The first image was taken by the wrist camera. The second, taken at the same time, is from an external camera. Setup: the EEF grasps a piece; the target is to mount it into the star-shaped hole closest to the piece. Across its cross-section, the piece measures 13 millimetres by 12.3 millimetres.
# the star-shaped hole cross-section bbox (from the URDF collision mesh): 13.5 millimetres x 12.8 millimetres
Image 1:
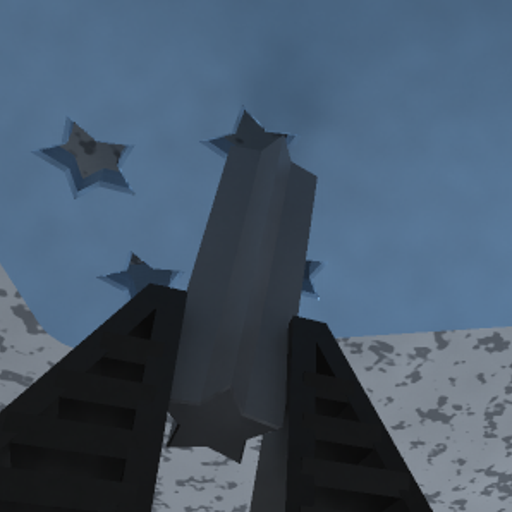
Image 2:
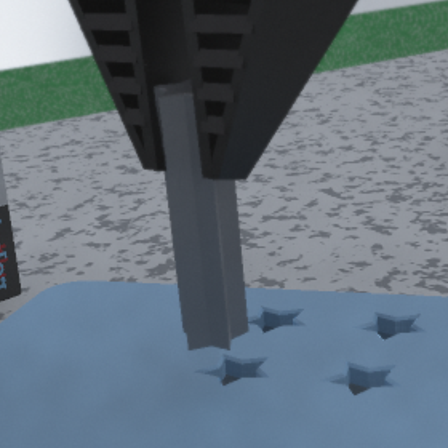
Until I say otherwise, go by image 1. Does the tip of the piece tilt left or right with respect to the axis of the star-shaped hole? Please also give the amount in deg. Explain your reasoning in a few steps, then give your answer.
Tip at [271, 172]
30 mm back along its center line: [241, 305]
If it were straight, that would be at [250, 319]
The difference has a component of 10.8 px left
At about 8.48 px/mm, that's 10.8 / 8.48 = 1.3 mm
Its back end leans asin(1.3 / 30) = 2° that way, so its tip points right
So: Right, 2 degrees

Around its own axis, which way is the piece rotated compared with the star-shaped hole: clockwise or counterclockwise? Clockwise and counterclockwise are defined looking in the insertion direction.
Clockwise

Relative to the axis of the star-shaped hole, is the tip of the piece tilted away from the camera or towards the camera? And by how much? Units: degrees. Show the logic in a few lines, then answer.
If it were straight, the piece would be seen about 37° from end-on
It's seen about 33° from end-on
Its back end leans 37 - 33 = 4° towards the camera, so its tip points away from the camera
So: Away, 4 degrees

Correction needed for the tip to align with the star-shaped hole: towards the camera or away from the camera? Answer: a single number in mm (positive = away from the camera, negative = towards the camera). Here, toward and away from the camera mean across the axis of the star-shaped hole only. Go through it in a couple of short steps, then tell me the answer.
Image 1: tip at [271, 172], star-shaped hole at [254, 152]
Image 2: tip at [214, 337], star-shaped hole at [235, 369]
Let g be the gap along the axis, d the offset away from image 1's camera, and s the offset to the right in image 1
s ≈ 2.8 mm
In image 1 it looks 2.2 mm out along the axis: 0.59 g + 0.81 d - 0.02 s = 2.2
In image 2 it looks 6.3 mm out along the axis: 0.91 g + 0.31 d + 0.26 s = 6.3
Solving: g = 6.9 mm, d = -2.2 mm
So: 2.2

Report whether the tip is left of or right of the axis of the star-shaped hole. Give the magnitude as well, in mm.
Right, 2.8 mm
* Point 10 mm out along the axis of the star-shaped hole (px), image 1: [248, 192]
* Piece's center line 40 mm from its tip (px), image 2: [193, 138]
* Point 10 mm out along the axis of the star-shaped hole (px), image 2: [231, 321]
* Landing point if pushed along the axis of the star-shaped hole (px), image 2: [217, 370]
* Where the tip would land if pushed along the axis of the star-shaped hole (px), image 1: [274, 144]
